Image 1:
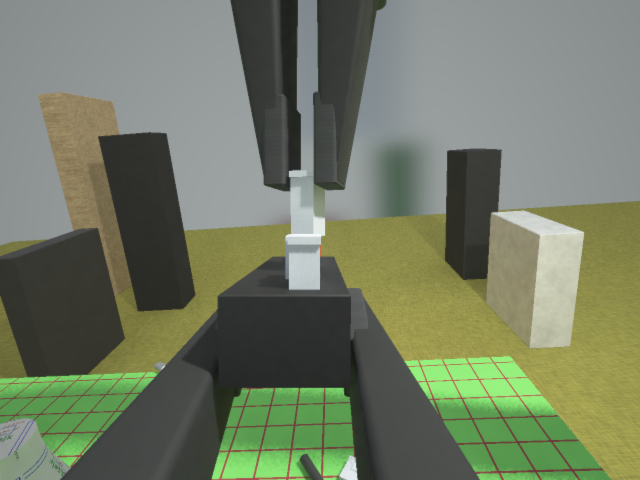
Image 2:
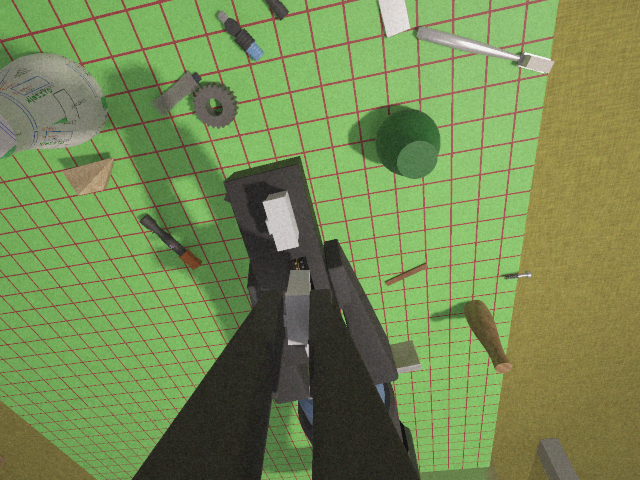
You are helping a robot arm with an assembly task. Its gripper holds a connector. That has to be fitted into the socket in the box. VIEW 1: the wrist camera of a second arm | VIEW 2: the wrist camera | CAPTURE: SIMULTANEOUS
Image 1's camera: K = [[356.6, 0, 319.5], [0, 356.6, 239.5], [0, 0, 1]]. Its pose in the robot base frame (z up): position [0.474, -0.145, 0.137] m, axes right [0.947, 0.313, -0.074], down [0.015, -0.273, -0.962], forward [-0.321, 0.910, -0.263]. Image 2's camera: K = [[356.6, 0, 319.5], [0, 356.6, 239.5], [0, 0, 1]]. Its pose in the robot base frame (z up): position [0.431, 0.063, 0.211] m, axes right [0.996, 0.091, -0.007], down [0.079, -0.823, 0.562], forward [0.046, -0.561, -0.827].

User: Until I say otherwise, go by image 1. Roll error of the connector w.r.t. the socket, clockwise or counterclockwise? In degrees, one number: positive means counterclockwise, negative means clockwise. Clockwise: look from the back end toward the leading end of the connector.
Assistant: -13

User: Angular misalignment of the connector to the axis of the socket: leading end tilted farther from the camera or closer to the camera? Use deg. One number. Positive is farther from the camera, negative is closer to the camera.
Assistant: -1

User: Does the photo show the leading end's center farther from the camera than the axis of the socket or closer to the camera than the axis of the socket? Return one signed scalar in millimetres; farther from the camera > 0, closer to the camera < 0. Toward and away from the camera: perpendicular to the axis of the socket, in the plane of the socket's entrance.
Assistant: 0.0

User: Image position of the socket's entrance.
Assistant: (309, 269)

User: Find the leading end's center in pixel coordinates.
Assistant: (308, 236)

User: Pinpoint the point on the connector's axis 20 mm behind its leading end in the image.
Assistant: (308, 178)

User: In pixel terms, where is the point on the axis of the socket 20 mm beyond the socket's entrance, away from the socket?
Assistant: (309, 211)

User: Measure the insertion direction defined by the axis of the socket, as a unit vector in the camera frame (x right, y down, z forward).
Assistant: [0.00, 1.00, 0.05]

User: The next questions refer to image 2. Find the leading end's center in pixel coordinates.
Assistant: (301, 290)

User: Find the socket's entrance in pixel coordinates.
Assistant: (302, 277)

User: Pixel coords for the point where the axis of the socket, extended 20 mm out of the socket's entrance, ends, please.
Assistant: (300, 301)

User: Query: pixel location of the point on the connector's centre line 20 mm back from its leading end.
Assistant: (298, 318)

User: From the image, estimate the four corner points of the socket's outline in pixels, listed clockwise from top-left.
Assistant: (287, 260), (305, 256), (316, 293), (298, 297)

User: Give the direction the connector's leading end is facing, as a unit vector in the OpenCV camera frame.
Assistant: [-0.01, -0.35, 0.94]

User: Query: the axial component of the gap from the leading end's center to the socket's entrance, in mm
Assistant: 11.2 mm

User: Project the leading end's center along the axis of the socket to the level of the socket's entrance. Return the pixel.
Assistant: (301, 277)

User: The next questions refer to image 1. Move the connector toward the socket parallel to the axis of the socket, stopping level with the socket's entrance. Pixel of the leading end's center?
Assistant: (309, 269)
